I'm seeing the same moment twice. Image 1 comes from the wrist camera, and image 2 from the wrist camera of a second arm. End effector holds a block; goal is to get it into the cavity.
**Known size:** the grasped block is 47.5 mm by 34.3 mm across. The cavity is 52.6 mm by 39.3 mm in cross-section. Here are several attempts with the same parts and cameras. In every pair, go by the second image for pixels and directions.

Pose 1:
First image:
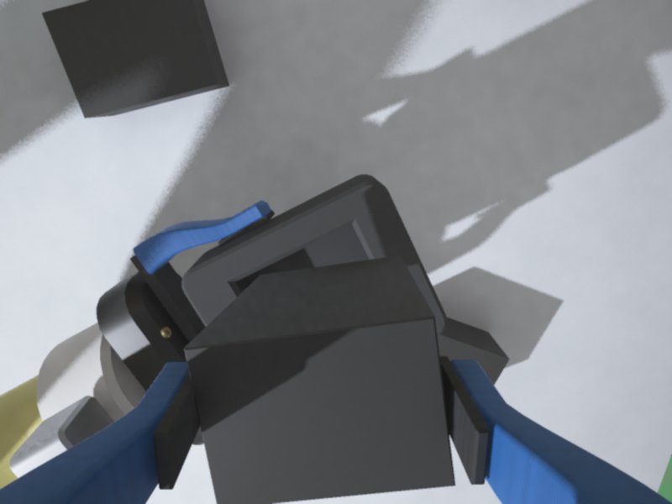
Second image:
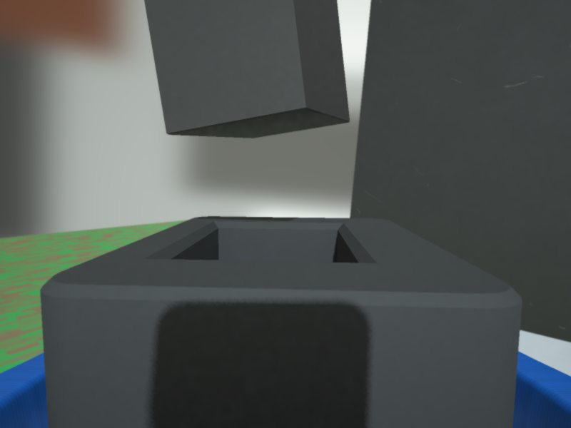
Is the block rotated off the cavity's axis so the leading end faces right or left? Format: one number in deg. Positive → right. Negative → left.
8

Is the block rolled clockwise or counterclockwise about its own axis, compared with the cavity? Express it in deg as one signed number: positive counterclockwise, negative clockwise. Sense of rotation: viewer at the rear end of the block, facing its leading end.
-18

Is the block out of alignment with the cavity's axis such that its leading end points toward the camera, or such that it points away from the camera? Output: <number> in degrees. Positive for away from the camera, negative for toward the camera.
1

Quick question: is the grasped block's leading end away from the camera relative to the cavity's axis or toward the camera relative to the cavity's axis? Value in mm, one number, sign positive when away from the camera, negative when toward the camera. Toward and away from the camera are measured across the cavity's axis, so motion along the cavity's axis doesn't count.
8.9
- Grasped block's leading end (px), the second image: [272, 127]
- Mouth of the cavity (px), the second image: [271, 236]

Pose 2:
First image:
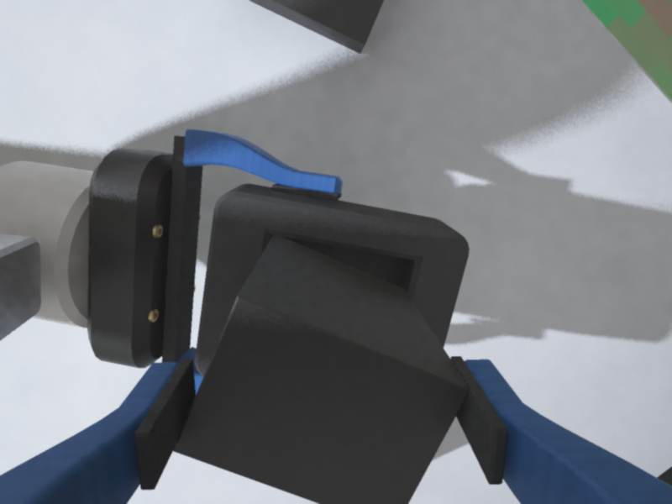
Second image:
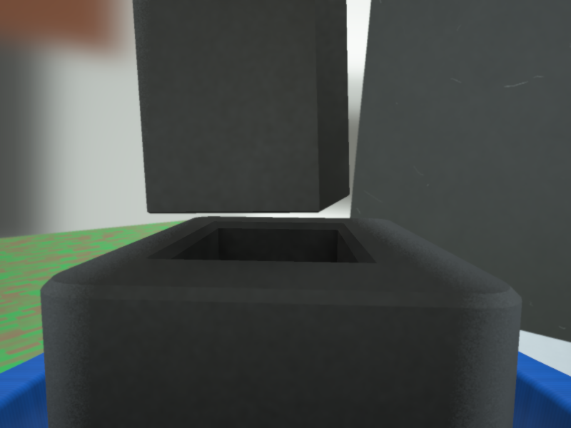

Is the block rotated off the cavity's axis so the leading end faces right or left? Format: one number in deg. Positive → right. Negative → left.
2

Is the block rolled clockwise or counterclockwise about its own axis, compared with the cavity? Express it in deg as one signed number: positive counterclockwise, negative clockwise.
-13

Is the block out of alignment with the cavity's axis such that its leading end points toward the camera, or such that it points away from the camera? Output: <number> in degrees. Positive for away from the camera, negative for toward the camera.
0

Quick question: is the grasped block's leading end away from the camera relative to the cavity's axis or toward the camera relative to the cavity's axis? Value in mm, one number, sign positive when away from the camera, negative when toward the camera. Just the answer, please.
-5.0
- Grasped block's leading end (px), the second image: [268, 203]
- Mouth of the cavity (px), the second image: [271, 236]
